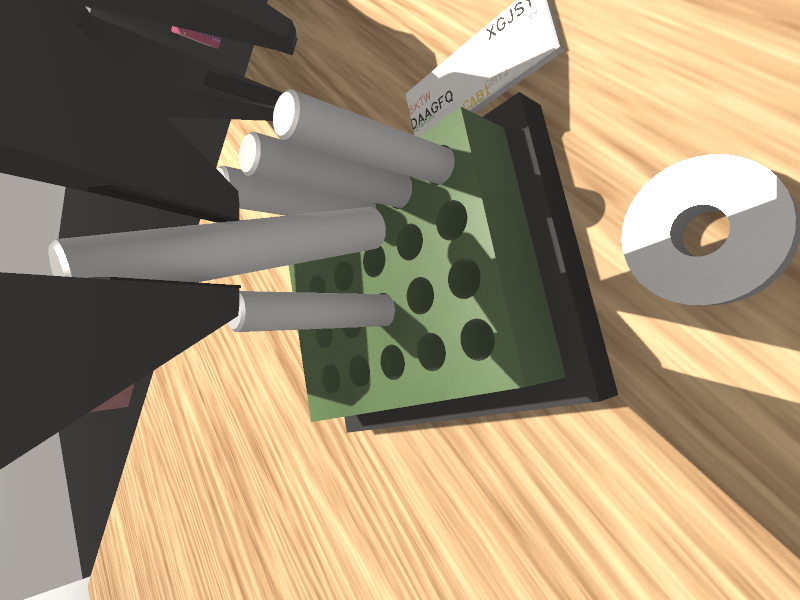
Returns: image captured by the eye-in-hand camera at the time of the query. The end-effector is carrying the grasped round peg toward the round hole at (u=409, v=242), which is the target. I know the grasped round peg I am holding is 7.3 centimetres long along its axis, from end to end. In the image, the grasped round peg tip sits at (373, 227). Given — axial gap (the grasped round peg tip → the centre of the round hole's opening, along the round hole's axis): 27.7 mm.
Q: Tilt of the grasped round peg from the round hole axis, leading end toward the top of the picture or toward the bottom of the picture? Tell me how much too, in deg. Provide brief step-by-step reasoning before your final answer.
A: Leading end at (373, 227)
50 mm back along its center line: (192, 254)
If it were straight, that would be at (185, 198)
The difference has a component of 54.5 px toward the bottom of the picture
At about 4.97 px/mm, that's 54.5 / 4.97 = 11.0 mm
Its tail end leans asin(11.0 / 50) = 13° that way, so its leading end points toward the top of the picture
=> up, 13°
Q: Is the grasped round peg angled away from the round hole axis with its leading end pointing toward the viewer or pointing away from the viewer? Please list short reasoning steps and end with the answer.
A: If it were straight, the grasped round peg would be seen about 50° from end-on
It's seen about 48° from end-on
Its tail end leans 50 - 48 = 2° toward the viewer, so its leading end points away from the viewer
=> away
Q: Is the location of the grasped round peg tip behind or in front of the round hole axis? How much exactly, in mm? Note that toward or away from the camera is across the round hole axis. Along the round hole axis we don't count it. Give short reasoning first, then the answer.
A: Leading end at (373, 227), round hole at (409, 242)
Gap along the axis ≈ 27.7 mm
Pushed straight in, it lands at (439, 238)
Its miss has a component of 28.7 px toward the viewer
Scale that way ≈ 2.2 px/mm
Offset = 28.7 / 2.2 = 13.0 mm
=> in front, 13.0 mm
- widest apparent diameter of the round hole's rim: 37 px
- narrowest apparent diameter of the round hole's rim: 26 px
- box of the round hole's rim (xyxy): [396, 223, 422, 260]
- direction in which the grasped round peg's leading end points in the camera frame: [0.69, -0.22, 0.69]
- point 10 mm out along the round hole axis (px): (387, 239)
